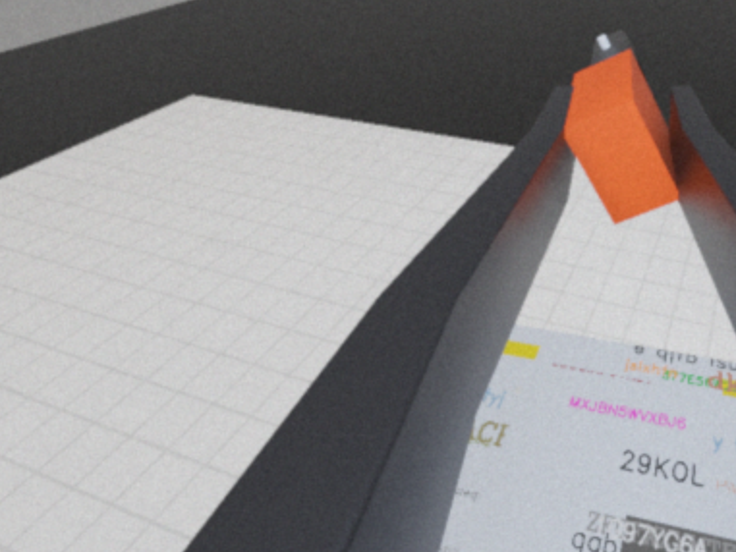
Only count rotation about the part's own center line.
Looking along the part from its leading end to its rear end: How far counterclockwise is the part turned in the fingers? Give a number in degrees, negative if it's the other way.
-25
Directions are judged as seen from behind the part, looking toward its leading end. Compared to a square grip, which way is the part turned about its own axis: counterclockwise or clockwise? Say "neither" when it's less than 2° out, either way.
counterclockwise
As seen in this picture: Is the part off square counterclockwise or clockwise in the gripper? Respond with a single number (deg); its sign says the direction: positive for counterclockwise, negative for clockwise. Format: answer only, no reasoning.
+25
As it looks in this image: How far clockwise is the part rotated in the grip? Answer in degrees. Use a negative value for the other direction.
-25
